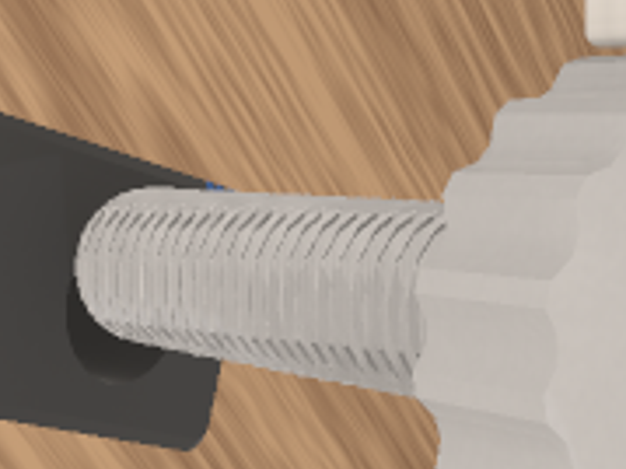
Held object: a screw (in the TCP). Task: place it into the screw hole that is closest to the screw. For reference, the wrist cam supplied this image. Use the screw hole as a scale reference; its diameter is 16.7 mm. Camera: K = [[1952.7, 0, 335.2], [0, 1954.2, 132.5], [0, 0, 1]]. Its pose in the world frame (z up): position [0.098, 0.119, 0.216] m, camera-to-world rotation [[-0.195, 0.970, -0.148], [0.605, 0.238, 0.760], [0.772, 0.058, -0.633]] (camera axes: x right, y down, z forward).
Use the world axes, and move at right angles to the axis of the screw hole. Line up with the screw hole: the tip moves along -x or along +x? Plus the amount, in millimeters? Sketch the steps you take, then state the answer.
Move down in the image ≈ 4.1 mm, along [1.00, 0.07, 0.00]
Move farther from the camera ≈ 1.1 mm, along [-0.07, 1.00, 0.00]
x: 4.1 × 1.0 + 1.1 × -0.07 = 4.0 mm
So: +x, 4.0 mm

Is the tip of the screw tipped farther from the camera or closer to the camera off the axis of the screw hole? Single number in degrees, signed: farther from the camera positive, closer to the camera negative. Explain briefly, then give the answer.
If it were straight, the screw would be seen about 46° from end-on
It's seen about 27° from end-on
Its back end leans 46 - 27 = 19° closer to the camera, so its tip points farther from the camera
So: 19

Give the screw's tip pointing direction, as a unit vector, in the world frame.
[-0.02, 0.32, -0.95]

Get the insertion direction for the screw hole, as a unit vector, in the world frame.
[0.00, 0.00, -1.00]

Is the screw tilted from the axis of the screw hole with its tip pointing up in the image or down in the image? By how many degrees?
0°

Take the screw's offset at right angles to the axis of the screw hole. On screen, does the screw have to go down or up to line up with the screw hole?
Down

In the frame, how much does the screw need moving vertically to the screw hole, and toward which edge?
4.1 mm, toward the bottom edge

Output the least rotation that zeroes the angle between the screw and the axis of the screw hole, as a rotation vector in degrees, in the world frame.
[-18, -1, 0]
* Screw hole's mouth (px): (125, 302)
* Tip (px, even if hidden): (142, 264)
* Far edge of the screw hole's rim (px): (180, 310)
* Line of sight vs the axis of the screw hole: 45°
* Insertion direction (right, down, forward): [-0.77, -0.06, 0.63]
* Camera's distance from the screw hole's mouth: 20.3 cm
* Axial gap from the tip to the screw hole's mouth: 2.6 mm
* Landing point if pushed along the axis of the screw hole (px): (124, 261)
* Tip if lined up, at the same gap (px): (143, 305)
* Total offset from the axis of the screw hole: 4.3 mm
